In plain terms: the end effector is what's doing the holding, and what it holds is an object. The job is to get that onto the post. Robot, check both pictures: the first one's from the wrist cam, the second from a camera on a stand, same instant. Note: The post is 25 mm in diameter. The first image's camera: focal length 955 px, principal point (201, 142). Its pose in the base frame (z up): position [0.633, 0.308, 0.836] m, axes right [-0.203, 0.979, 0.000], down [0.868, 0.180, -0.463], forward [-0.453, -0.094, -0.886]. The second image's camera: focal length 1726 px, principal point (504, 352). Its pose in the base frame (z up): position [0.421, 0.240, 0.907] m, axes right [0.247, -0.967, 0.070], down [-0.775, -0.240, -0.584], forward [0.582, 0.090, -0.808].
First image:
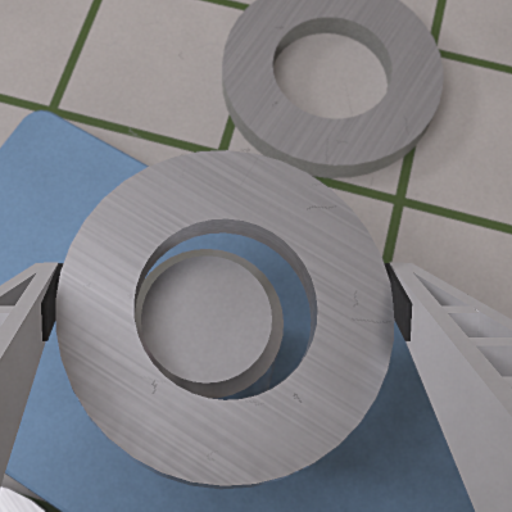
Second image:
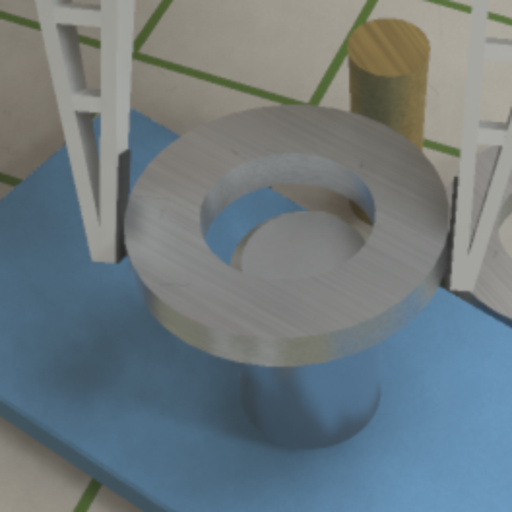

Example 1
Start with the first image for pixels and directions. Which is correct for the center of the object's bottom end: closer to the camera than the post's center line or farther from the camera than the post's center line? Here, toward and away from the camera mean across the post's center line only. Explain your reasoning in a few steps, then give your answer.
The first image: leading end at (223, 316), post at (206, 317)
The second image: leading end at (290, 244), post at (306, 261)
Let g be the gap along the axis, d the offset away from the first image's camera, and s the offset to the right in the first image
s ≈ 2.6 mm
In the first image it looks 0.1 mm out along the axis: 0.3 g + 0.95 d - 0.03 s = 0.1
In the second image it looks 2.8 mm out along the axis: 0.63 g - 0.77 d + 0.14 s = 2.8
Solving: g = 3.0 mm, d = -0.7 mm
Answer: Closer
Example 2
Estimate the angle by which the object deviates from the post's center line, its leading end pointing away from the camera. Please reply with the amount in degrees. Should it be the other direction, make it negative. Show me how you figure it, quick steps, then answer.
If it were straight, the object would be seen about 17° from end-on
It's seen about 14° from end-on
Its top leans 17 - 14 = 3° closer to the camera, so its leading end points farther from the camera
Answer: 3
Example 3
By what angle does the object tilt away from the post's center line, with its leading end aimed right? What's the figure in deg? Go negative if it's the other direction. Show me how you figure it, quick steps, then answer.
Leading end at (223, 316)
10 mm back along its center line: (227, 300)
If it were straight, that would be at (224, 296)
The difference has a component of 3.0 px right
At about 6.77 px/mm, that's 3.0 / 6.77 = 0.4 mm
Its top leans asin(0.4 / 10) = 2° that way, so its leading end points left
Answer: -2
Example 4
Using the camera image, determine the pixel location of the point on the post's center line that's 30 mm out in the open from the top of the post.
(207, 249)
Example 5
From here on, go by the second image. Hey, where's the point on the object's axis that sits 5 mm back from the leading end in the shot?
(288, 223)
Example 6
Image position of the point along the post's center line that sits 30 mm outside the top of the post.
(302, 134)
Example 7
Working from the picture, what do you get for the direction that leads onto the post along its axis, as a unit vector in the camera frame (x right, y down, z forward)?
[-0.07, 0.58, 0.81]
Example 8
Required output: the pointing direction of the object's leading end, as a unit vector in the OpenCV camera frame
[-0.03, 0.64, 0.77]
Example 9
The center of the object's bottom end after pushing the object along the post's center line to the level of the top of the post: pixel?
(291, 256)
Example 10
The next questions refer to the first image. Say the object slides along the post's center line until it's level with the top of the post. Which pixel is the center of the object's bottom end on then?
(222, 322)
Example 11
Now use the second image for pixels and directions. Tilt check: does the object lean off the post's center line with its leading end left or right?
Right
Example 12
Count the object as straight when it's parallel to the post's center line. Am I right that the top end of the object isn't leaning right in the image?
Yes
